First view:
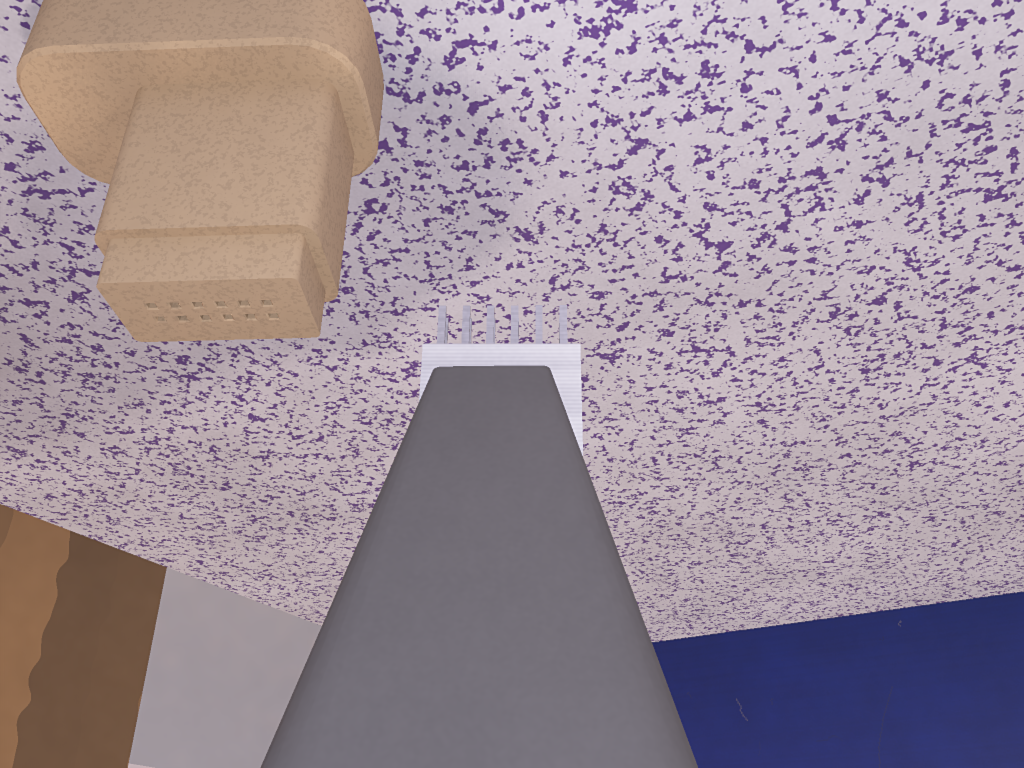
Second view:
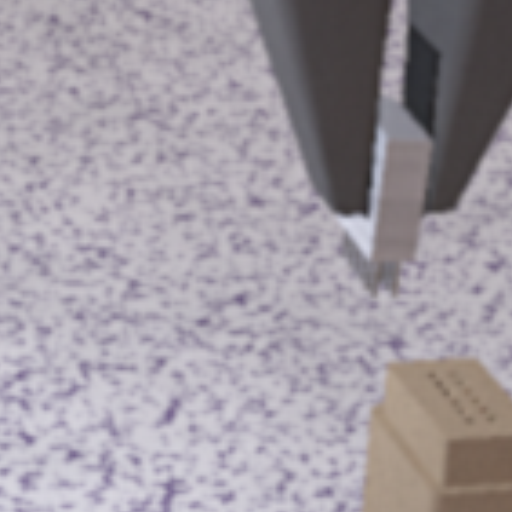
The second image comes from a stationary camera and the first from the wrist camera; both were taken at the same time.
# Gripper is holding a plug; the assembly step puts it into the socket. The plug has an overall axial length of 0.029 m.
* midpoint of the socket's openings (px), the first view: (212,311)
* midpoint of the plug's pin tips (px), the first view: (503,313)
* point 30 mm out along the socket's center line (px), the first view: (176,494)
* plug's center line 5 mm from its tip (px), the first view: (502,343)
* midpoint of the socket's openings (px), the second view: (462,396)
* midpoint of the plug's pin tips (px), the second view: (367,277)
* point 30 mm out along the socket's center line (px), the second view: (478,218)
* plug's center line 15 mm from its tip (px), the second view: (379,195)
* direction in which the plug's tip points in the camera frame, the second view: [-0.11, 0.93, 0.34]
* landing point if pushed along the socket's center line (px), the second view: (366,291)
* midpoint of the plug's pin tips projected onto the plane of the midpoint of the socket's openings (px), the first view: (503,298)

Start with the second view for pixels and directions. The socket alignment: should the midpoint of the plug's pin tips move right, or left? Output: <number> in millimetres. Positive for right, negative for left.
17.0

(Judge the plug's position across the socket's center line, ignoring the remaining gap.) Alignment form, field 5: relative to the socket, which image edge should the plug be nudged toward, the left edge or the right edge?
Right edge

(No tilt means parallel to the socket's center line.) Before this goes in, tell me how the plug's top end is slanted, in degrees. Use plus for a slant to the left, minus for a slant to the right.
-3°

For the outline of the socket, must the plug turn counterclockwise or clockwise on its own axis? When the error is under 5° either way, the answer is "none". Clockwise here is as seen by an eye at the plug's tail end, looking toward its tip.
none

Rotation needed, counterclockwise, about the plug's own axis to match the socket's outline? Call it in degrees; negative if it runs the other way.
1

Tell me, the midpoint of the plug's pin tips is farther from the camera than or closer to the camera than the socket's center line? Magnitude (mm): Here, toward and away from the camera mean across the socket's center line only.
40.8 mm farther

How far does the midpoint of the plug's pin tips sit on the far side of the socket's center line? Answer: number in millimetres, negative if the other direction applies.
40.8

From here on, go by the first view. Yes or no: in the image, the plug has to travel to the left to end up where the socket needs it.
Yes

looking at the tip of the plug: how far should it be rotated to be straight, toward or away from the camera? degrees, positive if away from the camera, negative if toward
+3°

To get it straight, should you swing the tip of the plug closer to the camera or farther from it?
farther
